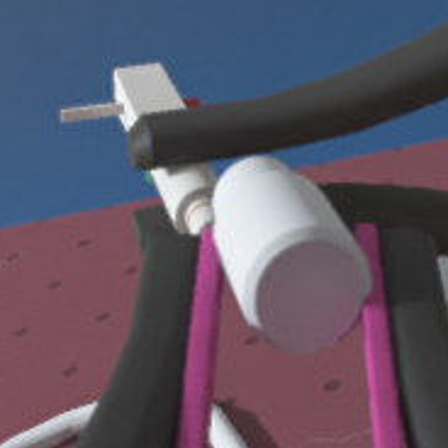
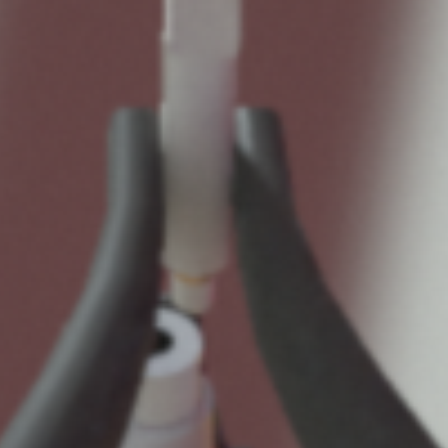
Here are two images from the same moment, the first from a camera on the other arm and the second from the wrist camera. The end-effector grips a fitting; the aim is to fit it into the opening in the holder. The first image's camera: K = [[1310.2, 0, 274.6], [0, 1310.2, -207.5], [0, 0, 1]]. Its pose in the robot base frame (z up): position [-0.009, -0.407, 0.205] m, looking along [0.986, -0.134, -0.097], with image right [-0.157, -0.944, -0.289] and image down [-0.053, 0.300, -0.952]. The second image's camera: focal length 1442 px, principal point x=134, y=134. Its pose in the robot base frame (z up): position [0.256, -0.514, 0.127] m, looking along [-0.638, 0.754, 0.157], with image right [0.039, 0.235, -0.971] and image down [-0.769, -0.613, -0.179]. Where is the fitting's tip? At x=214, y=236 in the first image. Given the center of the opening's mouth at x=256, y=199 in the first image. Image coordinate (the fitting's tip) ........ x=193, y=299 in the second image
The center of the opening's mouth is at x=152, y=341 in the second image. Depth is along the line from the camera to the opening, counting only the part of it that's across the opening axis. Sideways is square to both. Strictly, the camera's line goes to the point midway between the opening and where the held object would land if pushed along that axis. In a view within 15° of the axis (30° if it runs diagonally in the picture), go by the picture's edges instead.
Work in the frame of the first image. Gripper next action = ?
Move the fitting 6.3 mm right and 2.3 mm closer to the camera. Then slide it straight in.
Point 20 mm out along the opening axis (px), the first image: x=222, y=139
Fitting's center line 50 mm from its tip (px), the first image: x=147, y=103
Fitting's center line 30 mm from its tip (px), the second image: x=200, y=64
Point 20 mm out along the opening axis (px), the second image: x=152, y=192
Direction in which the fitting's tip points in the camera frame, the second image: [0.00, 0.83, 0.56]
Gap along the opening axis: 1.5 mm
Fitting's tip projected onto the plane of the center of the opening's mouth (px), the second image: x=193, y=309
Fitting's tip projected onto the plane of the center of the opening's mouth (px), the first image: x=217, y=242
